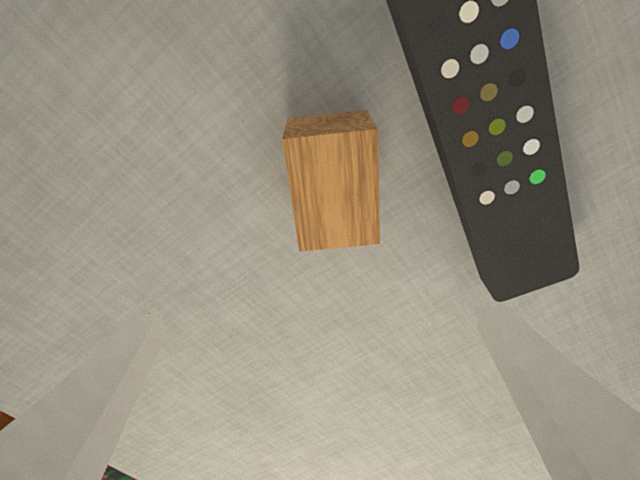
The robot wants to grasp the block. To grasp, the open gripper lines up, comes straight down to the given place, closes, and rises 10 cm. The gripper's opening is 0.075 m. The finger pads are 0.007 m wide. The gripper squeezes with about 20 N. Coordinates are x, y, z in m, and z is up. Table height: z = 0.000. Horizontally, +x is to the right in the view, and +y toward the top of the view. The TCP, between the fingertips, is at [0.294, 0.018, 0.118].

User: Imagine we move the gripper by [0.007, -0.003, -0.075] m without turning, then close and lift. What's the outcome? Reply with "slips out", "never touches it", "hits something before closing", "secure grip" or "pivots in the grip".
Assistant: never touches it

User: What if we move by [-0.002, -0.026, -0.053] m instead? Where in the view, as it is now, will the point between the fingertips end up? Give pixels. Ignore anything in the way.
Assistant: [314, 274]

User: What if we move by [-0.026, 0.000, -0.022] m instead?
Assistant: [229, 267]
